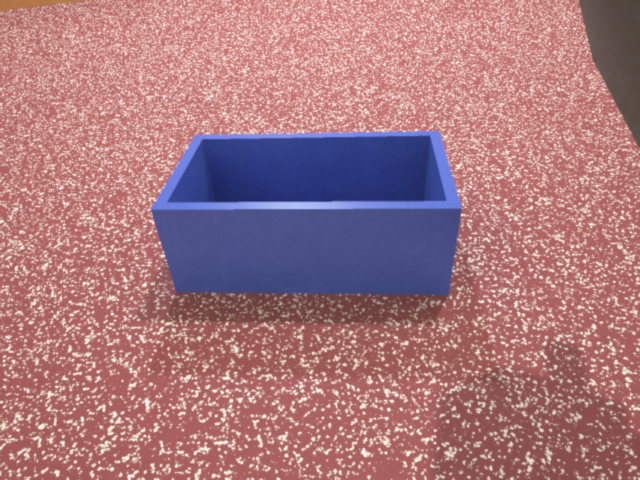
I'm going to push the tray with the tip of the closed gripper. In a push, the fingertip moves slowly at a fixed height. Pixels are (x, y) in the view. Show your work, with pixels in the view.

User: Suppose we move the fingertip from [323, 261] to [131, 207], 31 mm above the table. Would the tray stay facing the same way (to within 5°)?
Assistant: Center of mass: [312, 217]
Looking along the push, its line passes 40 mm left of the center of mass.
Pushing on the left turns it clockwise.
Answer: No.
